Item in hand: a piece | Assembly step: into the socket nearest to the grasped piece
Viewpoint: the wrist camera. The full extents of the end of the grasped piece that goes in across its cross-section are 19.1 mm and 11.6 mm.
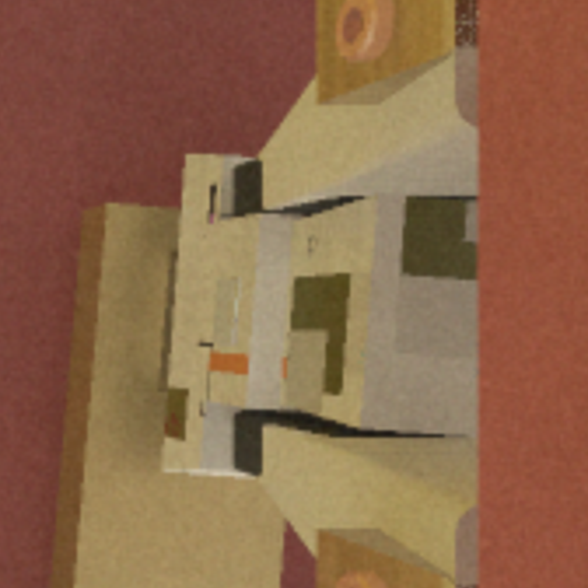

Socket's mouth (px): (210, 323)
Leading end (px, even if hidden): (209, 317)
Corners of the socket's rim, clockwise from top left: (170, 250), (261, 258), (249, 397), (158, 389)
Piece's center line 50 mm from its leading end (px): (424, 316)
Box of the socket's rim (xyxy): [158, 250, 261, 397]
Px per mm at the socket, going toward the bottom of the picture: 6.4
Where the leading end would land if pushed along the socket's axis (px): (206, 317)
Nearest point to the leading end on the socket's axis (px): (213, 323)
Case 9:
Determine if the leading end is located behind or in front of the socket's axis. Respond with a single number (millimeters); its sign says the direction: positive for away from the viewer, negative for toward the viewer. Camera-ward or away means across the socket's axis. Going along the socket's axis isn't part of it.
-0.6
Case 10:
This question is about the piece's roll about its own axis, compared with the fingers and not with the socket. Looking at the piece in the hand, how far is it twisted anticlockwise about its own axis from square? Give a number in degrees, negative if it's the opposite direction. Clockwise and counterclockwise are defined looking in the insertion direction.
-4
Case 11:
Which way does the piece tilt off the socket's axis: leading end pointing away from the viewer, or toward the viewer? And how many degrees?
0°
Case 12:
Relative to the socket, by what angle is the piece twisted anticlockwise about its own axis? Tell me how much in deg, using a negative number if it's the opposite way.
1
